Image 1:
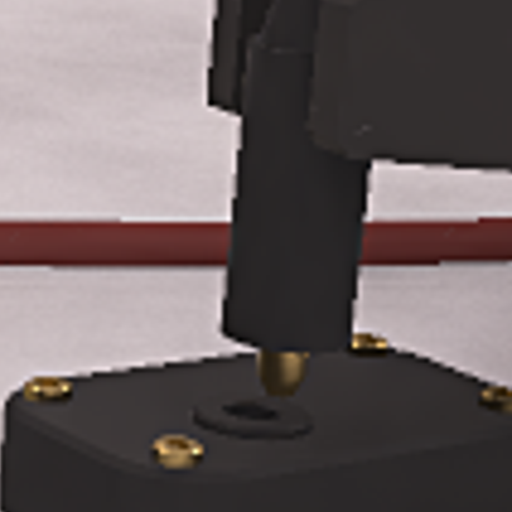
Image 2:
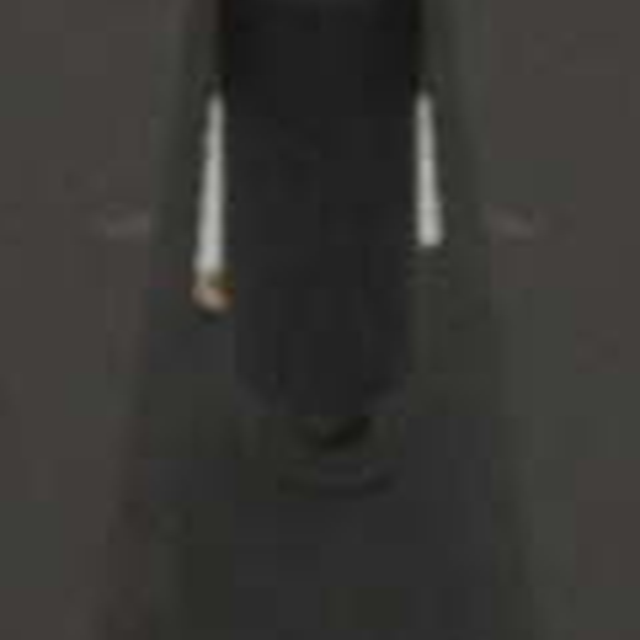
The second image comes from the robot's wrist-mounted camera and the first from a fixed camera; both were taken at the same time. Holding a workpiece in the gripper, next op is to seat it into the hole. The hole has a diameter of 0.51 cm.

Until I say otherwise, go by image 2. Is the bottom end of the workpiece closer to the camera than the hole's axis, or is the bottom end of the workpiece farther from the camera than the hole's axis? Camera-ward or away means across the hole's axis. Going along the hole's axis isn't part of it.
Closer
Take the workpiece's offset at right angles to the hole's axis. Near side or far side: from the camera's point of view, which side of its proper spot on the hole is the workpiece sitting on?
Near side
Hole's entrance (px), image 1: [252, 410]
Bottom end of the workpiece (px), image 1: [279, 393]
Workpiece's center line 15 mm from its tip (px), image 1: [296, 237]
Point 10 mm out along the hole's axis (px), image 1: [262, 307]
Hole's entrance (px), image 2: [332, 417]
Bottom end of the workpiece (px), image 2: [319, 420]
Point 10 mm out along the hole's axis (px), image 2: [333, 283]
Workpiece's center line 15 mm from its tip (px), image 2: [319, 213]
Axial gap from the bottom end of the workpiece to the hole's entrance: 1.8 mm
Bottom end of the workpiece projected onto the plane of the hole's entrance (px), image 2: [319, 443]
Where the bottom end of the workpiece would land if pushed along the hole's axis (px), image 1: [277, 411]
